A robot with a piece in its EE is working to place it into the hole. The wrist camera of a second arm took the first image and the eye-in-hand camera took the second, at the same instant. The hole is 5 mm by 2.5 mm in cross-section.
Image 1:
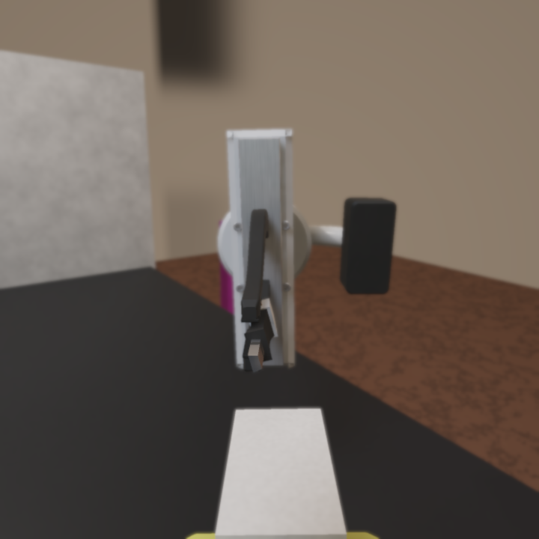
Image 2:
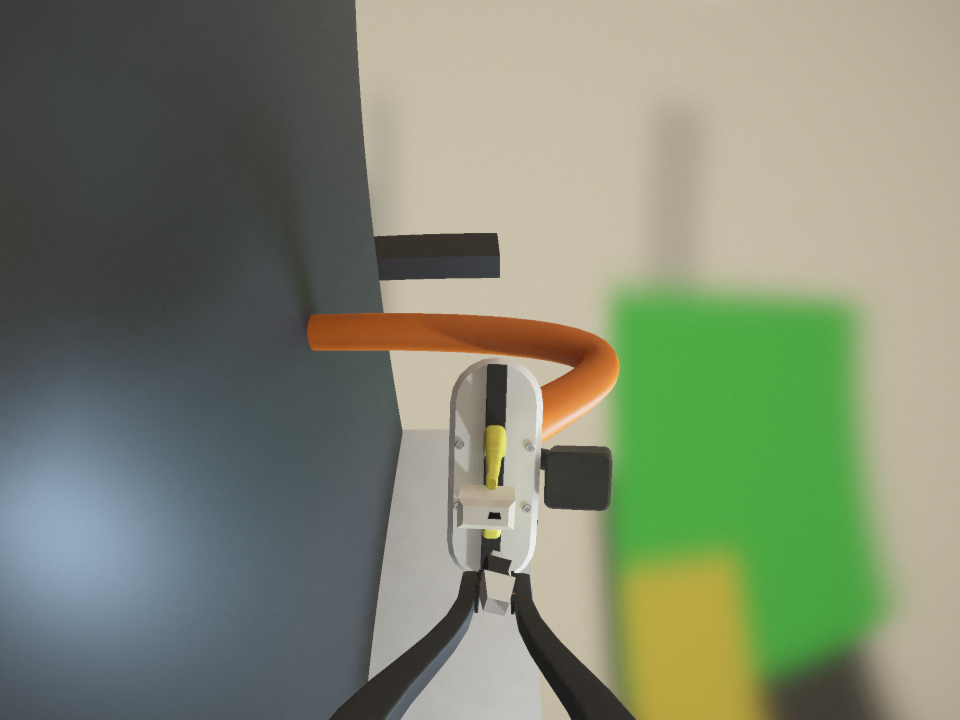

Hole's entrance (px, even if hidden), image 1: (281, 444)
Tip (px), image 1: (255, 363)
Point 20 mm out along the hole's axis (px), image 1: (279, 382)
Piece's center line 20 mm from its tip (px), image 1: (261, 329)
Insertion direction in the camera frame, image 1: [-0.01, 0.21, -0.98]
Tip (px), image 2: (497, 554)
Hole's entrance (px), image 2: (494, 515)
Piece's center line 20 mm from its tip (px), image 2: (496, 578)
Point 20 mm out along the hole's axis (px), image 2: (493, 533)
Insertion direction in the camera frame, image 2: [0.05, 0.03, 1.00]
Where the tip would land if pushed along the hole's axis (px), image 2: (498, 528)
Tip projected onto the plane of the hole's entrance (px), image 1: (247, 435)
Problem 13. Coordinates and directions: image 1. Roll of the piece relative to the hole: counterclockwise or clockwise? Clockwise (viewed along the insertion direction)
Clockwise
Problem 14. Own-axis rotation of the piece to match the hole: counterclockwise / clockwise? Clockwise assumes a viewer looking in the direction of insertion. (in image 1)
Counterclockwise
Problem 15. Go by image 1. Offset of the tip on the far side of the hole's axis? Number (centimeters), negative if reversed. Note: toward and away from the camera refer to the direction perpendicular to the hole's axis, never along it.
-0.1
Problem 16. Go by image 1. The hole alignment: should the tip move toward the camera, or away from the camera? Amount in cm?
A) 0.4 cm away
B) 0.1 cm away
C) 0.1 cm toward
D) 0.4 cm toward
B
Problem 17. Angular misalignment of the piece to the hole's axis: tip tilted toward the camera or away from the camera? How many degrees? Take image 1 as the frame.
1° away
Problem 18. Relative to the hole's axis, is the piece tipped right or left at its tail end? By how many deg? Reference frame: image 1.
2° right
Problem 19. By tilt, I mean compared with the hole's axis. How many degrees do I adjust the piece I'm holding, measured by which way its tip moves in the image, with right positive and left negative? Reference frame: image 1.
2°
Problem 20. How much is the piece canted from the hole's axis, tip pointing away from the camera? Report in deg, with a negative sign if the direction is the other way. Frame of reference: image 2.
2
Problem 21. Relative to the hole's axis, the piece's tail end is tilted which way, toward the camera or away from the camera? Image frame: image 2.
Toward
